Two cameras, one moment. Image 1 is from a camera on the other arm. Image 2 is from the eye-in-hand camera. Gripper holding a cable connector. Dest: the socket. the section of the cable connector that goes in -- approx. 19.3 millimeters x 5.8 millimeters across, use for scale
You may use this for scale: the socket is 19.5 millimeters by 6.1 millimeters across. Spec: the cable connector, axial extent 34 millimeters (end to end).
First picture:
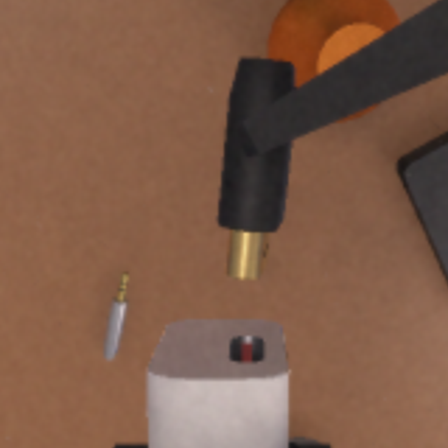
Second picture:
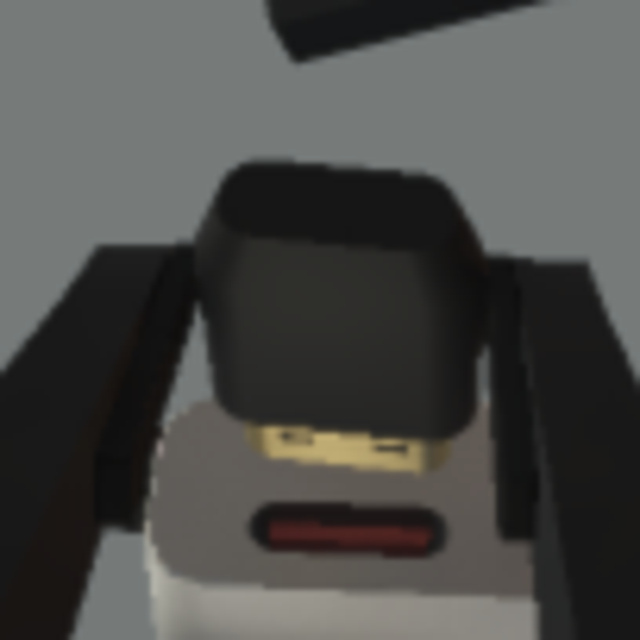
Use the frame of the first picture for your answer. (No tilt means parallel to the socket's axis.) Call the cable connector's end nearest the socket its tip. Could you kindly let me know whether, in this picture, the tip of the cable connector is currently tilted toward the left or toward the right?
The tip is tilted toward the left.

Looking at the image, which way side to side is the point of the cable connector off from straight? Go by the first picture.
Left

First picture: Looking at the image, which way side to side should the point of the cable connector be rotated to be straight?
Right
